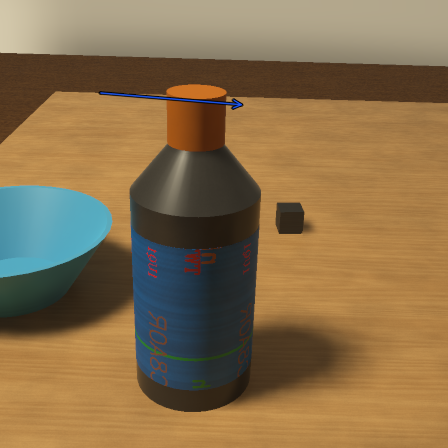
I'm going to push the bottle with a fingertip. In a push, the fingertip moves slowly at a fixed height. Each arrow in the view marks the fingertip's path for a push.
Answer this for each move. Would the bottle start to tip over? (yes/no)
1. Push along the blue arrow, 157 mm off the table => yes
